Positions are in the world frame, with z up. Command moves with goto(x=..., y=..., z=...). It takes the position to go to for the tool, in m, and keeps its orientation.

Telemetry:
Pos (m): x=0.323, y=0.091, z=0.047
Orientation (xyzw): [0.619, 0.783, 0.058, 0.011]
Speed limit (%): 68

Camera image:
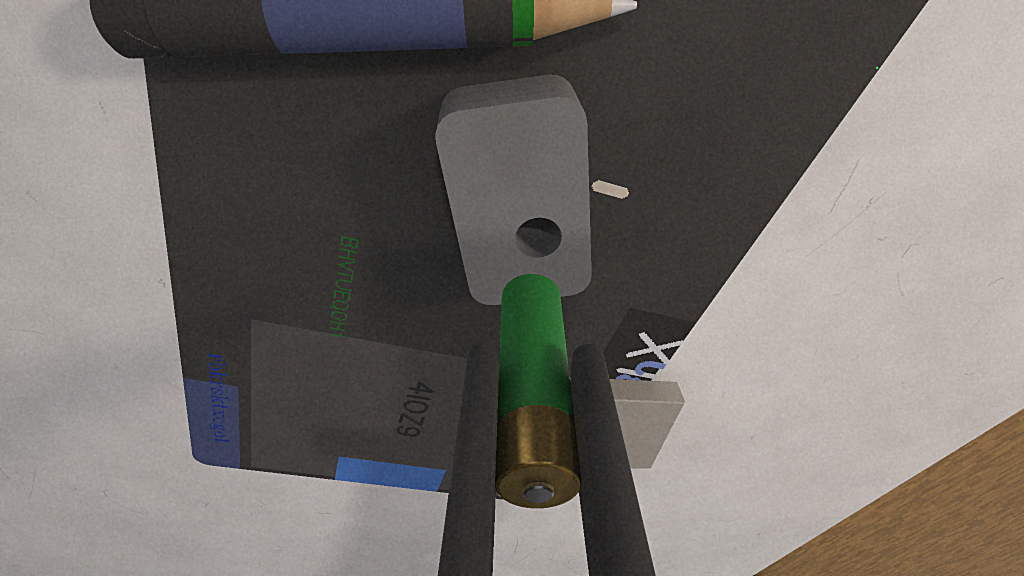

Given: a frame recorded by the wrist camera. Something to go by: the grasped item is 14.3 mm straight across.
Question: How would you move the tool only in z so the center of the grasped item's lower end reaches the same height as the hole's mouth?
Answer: goto(x=0.323, y=0.091, z=0.011)
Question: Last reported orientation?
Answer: [0.619, 0.783, 0.058, 0.011]
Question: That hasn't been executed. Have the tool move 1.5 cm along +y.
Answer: goto(x=0.323, y=0.106, z=0.047)
